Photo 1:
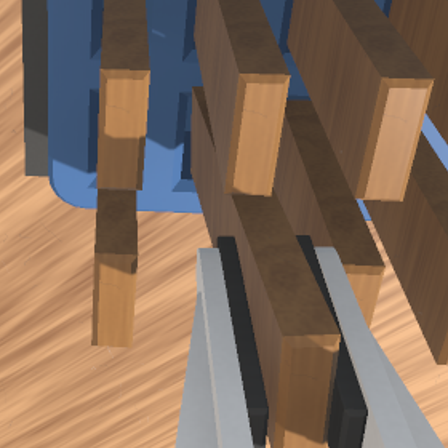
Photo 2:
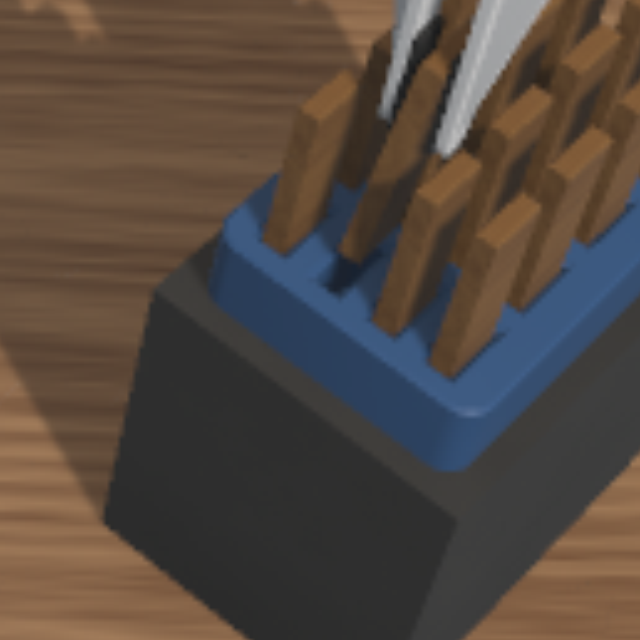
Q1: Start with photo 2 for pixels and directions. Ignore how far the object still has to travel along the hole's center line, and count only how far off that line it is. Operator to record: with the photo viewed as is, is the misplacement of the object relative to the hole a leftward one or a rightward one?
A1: Rightward

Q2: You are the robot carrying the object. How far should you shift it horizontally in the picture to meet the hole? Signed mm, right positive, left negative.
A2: -2.1 mm

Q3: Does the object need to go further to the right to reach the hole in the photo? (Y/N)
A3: N

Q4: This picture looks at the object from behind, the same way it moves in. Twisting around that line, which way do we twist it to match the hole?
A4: Clockwise.

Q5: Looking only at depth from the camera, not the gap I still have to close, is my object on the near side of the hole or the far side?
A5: It's on the far side.

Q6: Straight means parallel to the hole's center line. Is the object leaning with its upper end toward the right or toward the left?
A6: Its upper end is leaning toward the right.
